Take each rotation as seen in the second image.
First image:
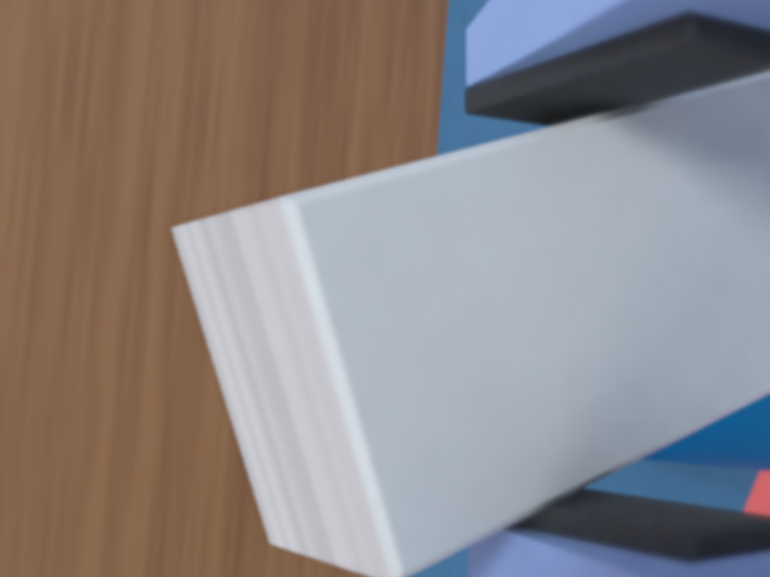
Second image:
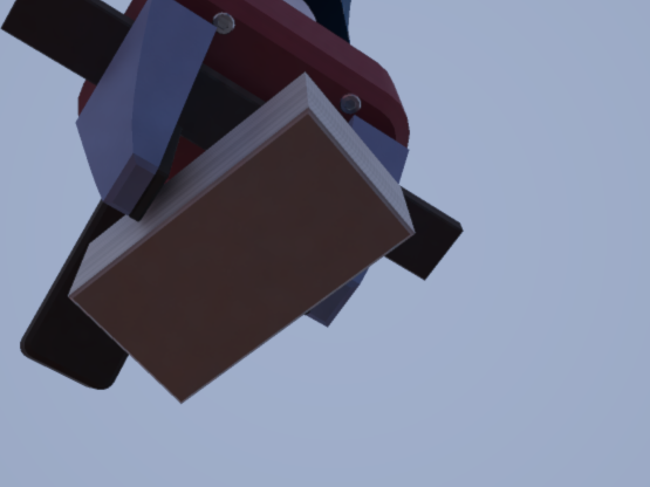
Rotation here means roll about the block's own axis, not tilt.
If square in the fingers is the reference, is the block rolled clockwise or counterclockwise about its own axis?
Clockwise
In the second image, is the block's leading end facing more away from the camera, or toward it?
Toward
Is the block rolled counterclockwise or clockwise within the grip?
Clockwise
